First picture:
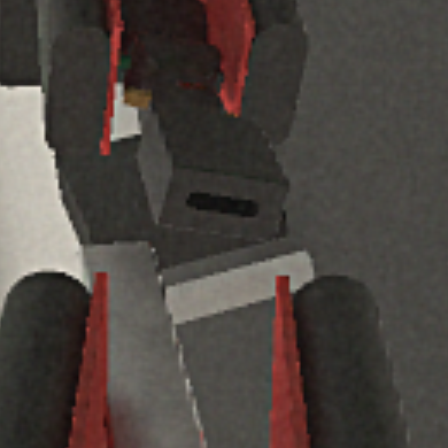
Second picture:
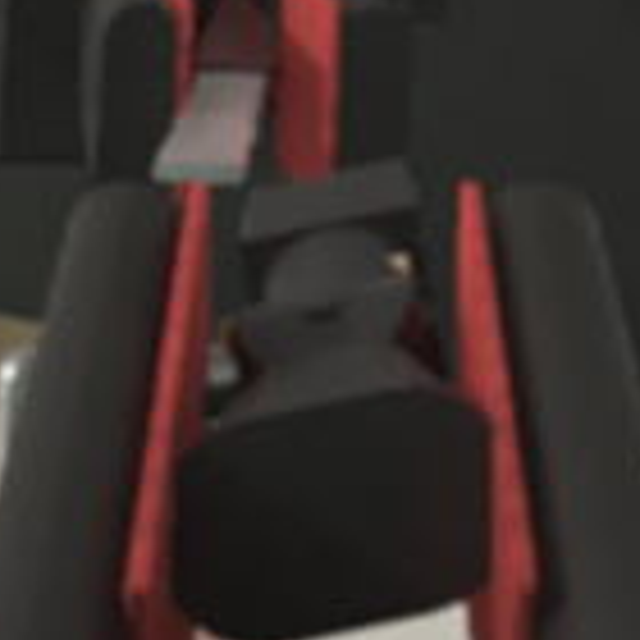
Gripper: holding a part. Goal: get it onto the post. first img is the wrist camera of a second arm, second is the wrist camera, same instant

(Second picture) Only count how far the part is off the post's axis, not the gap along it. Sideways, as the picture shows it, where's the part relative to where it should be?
Too far right

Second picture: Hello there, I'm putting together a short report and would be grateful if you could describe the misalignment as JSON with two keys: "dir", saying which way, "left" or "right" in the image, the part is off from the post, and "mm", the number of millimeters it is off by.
{"dir": "right", "mm": 11.7}

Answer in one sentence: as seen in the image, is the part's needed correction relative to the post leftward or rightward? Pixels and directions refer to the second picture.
Its needed correction is leftward.

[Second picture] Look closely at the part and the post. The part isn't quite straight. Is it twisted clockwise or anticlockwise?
anticlockwise

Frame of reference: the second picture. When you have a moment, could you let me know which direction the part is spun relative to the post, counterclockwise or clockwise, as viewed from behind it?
Counterclockwise

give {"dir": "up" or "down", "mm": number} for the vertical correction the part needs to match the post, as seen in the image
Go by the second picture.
{"dir": "up", "mm": 2.9}

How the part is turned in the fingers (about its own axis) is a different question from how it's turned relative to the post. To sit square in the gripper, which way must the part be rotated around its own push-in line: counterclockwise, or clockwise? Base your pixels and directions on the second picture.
It must be rotated clockwise, by 11.9 degrees.
